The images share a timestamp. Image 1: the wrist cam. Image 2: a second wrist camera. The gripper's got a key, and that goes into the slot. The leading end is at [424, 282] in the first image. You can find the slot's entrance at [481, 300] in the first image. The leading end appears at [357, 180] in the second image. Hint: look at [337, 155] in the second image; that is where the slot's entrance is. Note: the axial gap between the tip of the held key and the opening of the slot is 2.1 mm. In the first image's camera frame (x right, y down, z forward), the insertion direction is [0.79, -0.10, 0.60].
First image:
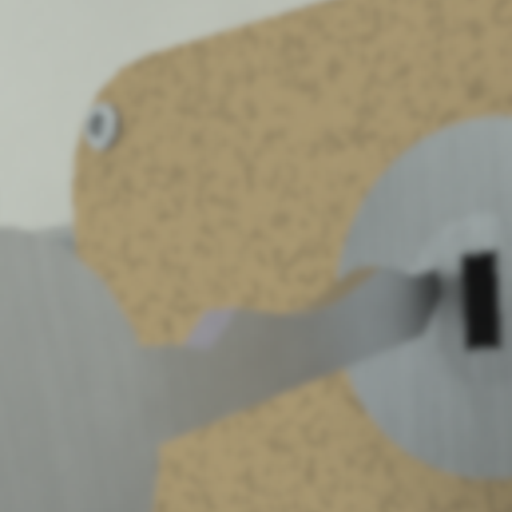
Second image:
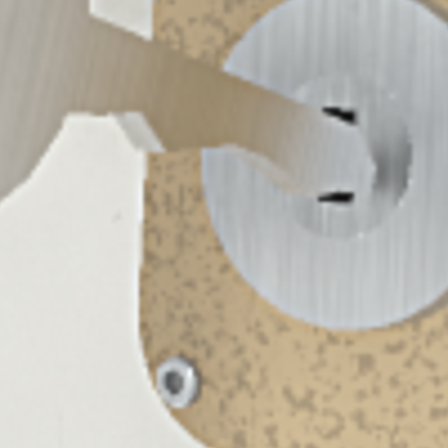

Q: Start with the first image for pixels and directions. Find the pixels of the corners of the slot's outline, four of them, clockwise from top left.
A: [460, 253], [498, 248], [503, 348], [465, 351]
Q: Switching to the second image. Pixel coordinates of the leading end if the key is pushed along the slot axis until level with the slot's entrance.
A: [374, 180]
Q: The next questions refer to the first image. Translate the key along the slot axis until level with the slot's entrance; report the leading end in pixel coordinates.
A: [441, 281]
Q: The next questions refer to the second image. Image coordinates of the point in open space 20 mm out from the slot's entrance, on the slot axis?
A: [164, 146]
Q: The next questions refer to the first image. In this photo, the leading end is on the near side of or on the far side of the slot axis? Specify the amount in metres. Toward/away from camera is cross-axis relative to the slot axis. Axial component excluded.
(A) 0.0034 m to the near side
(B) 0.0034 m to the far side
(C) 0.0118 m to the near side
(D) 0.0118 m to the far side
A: B
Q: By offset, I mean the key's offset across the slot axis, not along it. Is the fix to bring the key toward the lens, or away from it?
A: Toward the lens, 3.4 mm.
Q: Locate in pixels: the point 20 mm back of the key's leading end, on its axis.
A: [254, 347]
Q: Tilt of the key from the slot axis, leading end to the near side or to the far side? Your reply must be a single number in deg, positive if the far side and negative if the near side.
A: +1
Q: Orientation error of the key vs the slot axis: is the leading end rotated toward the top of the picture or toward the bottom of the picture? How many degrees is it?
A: 12° up
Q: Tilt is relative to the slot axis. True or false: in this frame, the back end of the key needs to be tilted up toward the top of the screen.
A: True
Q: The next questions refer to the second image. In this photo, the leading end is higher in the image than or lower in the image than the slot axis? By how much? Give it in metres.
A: 0.0018 m lower
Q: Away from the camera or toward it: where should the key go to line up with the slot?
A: Away from it
